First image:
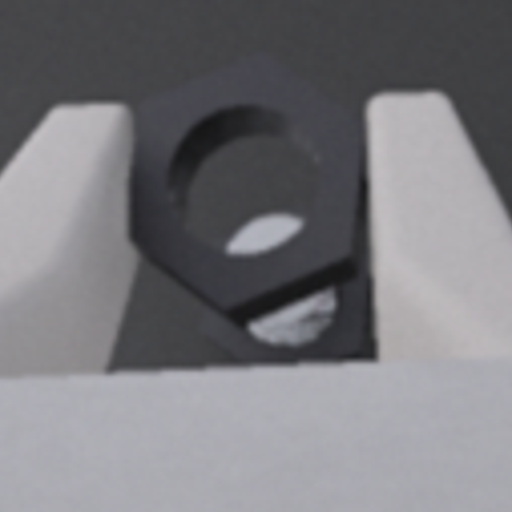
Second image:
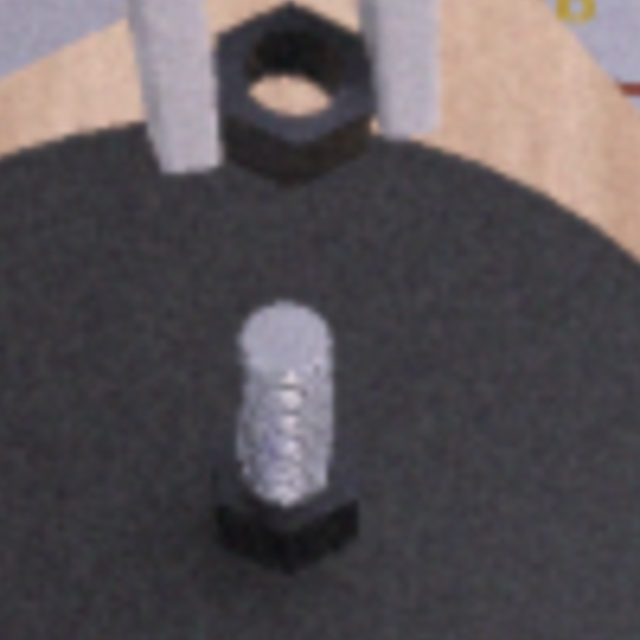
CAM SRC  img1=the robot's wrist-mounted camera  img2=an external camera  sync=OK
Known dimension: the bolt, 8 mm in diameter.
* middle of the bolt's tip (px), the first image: [278, 267]
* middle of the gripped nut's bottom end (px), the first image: [258, 205]
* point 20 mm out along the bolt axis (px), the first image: [266, 230]
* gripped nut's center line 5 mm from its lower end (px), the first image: [247, 185]
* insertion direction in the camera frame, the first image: [-0.05, 0.23, 0.97]
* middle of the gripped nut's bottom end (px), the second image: [286, 119]
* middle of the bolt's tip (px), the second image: [285, 337]
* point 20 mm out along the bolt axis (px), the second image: [286, 193]
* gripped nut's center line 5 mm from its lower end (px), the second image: [292, 84]
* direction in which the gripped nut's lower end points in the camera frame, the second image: [-0.08, 0.54, 0.84]
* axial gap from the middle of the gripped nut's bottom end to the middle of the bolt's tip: 29.9 mm
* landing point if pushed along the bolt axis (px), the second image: [285, 338]
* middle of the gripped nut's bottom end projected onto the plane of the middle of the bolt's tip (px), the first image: [278, 266]
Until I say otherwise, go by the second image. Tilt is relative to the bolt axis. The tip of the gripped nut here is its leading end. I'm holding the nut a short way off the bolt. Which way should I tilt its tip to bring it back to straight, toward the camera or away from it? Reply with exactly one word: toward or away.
toward
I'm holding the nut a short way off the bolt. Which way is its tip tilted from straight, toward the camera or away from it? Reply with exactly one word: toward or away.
away
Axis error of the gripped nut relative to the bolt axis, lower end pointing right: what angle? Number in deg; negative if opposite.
-5
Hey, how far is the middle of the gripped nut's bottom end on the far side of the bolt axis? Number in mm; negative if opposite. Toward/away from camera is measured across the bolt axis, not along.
-0.1
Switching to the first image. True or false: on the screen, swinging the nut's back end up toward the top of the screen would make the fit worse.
True
